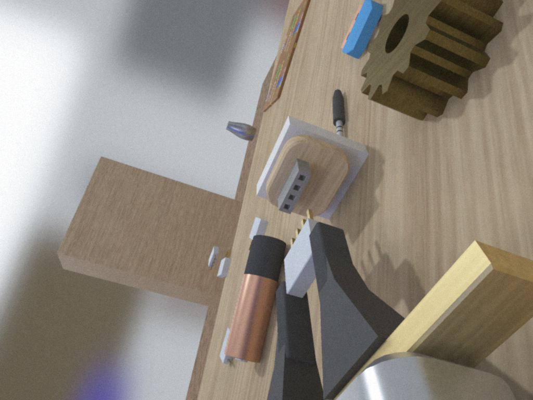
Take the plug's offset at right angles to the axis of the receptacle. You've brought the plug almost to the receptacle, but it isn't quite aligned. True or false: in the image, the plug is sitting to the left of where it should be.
False
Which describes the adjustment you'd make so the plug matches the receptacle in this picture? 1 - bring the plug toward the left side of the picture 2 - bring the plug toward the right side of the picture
1
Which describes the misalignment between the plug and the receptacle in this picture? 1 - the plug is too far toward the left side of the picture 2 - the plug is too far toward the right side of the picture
2
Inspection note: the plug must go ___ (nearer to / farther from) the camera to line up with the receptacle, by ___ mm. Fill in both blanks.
Nearer to, 6.0 mm
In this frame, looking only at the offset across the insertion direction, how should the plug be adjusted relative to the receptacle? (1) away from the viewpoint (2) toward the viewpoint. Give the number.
2
